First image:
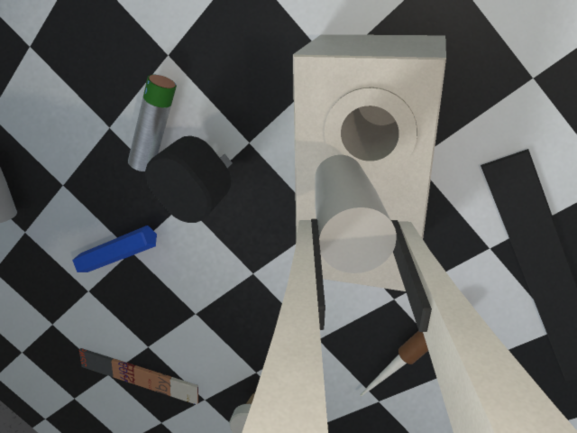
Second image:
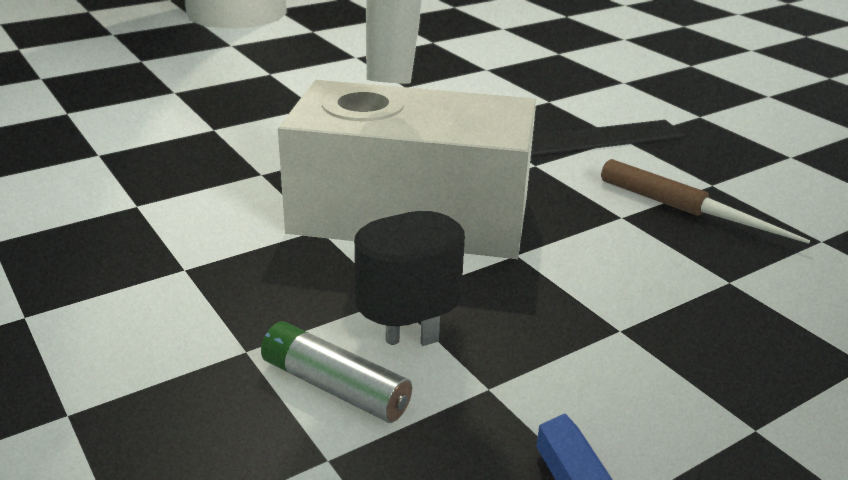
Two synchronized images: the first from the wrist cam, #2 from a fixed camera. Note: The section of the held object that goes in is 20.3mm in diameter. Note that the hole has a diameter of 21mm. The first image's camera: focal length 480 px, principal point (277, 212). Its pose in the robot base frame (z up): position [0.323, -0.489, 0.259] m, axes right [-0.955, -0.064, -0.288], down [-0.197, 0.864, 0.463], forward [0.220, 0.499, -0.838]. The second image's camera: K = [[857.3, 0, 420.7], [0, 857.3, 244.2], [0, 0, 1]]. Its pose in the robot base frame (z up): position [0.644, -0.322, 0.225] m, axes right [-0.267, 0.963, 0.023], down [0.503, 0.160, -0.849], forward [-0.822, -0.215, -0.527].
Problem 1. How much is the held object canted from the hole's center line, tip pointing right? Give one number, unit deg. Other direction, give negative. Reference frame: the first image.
-16

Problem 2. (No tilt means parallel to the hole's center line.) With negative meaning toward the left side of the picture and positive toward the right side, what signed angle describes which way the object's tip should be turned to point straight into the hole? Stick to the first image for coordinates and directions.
+16°

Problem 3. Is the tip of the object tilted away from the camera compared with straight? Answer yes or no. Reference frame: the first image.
yes

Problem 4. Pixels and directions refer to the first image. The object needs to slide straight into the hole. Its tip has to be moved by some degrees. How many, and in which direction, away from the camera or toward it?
5 degrees, toward the camera.

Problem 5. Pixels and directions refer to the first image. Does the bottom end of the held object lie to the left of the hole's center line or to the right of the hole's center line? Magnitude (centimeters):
0.41 cm left

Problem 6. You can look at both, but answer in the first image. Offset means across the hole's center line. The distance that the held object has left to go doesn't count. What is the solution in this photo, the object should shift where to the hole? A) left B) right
B

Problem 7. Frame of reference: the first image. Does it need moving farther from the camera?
No.

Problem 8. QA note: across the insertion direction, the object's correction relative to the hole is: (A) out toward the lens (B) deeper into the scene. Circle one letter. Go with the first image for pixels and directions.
A
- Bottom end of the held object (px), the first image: (338, 177)
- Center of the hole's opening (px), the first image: (369, 134)
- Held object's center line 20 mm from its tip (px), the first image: (346, 203)
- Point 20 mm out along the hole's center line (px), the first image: (361, 154)
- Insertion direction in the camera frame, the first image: [0.29, -0.46, 0.84]
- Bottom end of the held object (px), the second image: (388, 81)
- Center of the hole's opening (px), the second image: (363, 101)
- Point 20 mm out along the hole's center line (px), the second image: (362, 54)
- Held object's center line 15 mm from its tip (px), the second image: (391, 41)
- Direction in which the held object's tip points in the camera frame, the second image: [-0.08, 0.96, 0.26]
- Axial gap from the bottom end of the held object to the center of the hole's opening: 1.30 cm
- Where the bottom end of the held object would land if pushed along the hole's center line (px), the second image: (388, 112)
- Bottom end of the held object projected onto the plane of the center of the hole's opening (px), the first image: (345, 163)

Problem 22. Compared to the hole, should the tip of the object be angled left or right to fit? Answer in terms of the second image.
Right.

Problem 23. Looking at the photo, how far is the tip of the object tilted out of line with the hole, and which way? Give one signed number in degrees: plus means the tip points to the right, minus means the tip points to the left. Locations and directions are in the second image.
-4°
